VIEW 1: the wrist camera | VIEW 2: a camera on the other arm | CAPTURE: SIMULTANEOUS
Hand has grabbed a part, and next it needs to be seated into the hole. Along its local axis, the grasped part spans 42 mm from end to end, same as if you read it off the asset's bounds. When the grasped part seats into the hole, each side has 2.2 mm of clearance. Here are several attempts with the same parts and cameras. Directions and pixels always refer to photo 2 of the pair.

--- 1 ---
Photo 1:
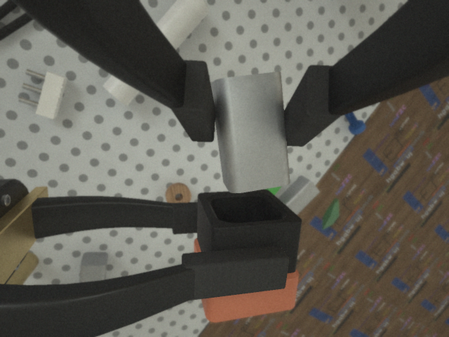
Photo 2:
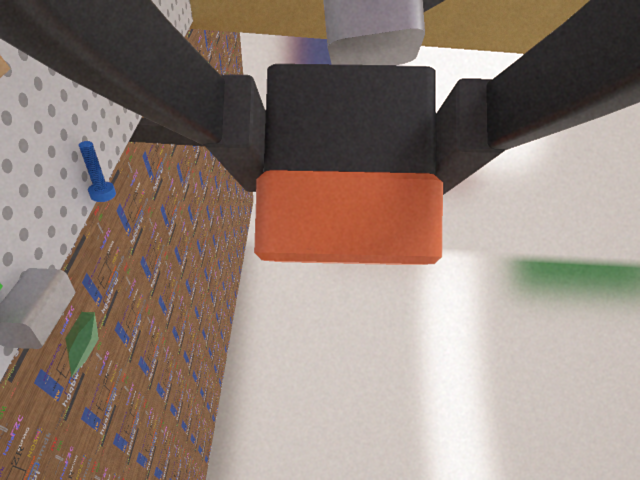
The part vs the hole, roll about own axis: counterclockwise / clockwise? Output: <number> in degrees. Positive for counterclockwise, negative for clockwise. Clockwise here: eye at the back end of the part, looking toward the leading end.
-6
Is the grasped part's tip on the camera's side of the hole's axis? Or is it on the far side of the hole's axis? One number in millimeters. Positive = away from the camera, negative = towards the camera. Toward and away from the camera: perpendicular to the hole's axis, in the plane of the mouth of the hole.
1
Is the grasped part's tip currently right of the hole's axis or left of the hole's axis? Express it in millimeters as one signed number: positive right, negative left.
7
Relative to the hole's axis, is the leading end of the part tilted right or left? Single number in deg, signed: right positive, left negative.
6
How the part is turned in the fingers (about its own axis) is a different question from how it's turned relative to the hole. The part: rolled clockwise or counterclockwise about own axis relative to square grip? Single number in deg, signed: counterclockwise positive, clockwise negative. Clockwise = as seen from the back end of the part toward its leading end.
11

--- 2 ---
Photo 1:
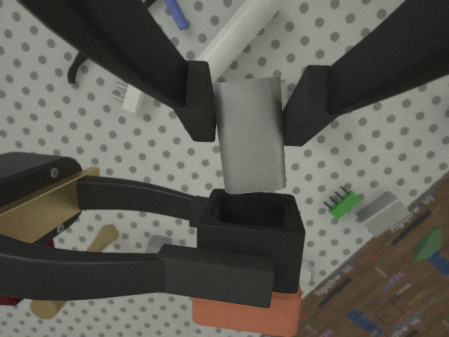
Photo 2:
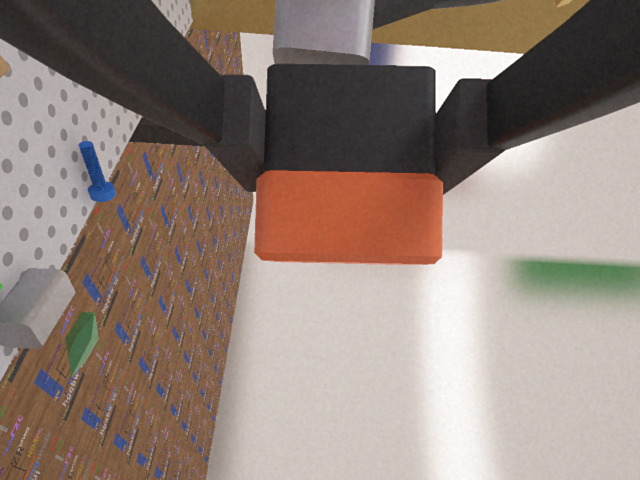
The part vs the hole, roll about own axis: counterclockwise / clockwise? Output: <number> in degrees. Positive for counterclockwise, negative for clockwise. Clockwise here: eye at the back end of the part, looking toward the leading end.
4
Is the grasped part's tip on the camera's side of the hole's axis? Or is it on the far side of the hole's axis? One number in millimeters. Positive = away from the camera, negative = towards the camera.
0
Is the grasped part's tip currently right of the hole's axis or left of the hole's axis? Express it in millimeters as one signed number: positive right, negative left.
-8
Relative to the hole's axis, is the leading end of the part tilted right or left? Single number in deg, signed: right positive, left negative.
-3
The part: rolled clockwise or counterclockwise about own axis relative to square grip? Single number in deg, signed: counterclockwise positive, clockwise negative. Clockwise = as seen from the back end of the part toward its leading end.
0

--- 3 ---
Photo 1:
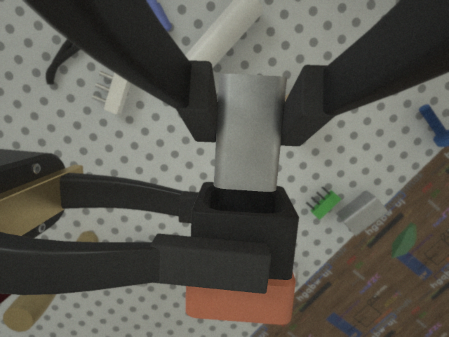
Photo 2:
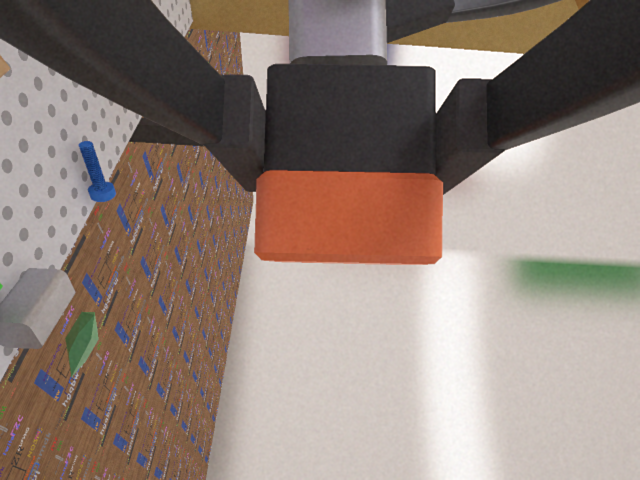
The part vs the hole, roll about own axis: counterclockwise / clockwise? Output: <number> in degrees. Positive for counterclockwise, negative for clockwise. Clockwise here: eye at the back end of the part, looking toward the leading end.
0
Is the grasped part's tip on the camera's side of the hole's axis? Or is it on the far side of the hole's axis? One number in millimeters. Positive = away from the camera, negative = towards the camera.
0
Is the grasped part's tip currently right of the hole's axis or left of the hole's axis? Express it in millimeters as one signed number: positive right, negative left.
-3
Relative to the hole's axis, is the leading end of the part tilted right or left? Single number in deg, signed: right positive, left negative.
2
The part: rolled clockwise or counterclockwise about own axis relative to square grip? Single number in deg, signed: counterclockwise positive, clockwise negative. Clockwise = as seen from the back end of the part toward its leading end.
0
